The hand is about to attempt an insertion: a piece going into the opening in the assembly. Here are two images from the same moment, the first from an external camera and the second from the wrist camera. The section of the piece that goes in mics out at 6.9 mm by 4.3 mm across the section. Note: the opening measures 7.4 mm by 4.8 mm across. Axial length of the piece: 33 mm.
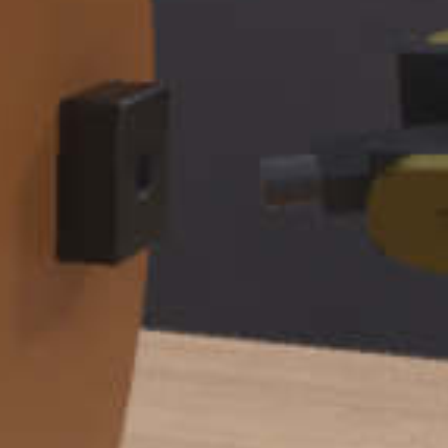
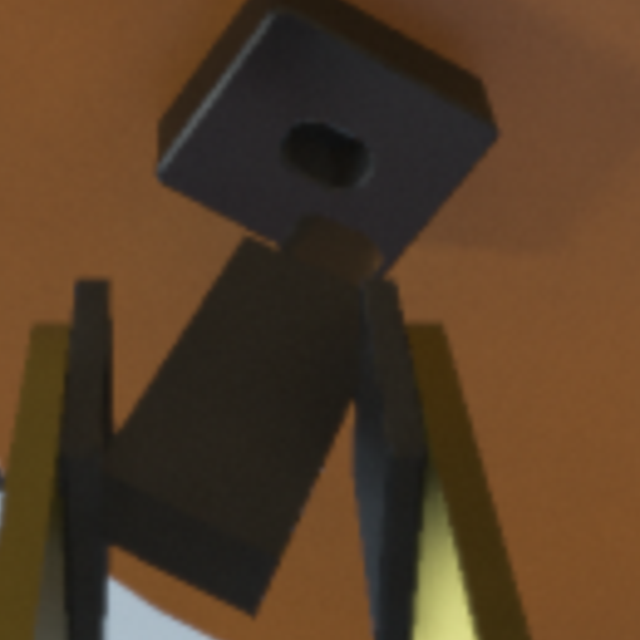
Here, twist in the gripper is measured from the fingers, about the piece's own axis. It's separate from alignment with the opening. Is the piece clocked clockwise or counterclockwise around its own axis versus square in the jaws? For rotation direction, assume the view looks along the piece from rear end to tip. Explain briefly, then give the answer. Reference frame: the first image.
Across its tip, its midline runs from (261, 168) to (263, 201)
Square in the fingers, that would run from (262, 170) to (263, 198)
So it's rolled about 16° clockwise
Answer: Clockwise

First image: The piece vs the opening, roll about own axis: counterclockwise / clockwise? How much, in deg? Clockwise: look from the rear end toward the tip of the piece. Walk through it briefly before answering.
Across its tip, its midline runs from (261, 168) to (263, 201)
Matched to the opening, that would run from (260, 166) to (264, 202)
So it's rolled about 16° counterclockwise
Answer: 16° counterclockwise

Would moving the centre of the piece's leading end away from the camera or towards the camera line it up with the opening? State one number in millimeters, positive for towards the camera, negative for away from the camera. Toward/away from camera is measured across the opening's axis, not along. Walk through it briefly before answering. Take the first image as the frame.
The first image: tip at (262, 184), opening at (145, 173)
The second image: tip at (335, 246), opening at (326, 156)
Let g be the gap along the axis, d the offset away from the first image's camera, and s the offset downward in the first image
s ≈ 0.5 mm
In the first image it looks 13.9 mm out along the axis: 0.97 g + 0.26 d = 13.9
In the second image it looks 6.5 mm out along the axis: 0.54 g - 0.65 d - 0.54 s = 6.5
Solving: g = 14.0 mm, d = 1.2 mm
Answer: 1.2

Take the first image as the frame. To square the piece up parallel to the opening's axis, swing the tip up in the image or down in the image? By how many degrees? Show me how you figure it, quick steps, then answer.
Tip at (262, 184)
10 mm back along its center line: (347, 173)
If it were straight, that would be at (346, 189)
The difference has a component of 15.8 px up in the image
At about 8.66 px/mm, that's 15.8 / 8.66 = 1.8 mm
Its rear end leans asin(1.8 / 10) = 10° that way, so its tip points down in the image
Answer: 10° up

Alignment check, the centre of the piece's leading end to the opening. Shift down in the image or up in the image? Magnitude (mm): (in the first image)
0.5 mm up

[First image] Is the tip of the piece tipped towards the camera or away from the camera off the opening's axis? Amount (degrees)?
18° towards

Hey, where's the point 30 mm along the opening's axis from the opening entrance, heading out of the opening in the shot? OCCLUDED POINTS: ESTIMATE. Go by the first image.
(396, 187)

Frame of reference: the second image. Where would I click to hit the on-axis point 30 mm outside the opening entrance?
(362, 406)

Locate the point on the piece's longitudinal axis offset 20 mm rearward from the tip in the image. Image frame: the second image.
(248, 407)

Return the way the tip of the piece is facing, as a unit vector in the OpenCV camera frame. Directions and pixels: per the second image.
[0.35, -0.35, 0.87]

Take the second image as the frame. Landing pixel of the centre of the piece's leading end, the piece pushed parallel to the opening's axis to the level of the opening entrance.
(321, 144)

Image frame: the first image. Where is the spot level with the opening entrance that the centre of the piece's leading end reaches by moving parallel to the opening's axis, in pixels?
(147, 178)
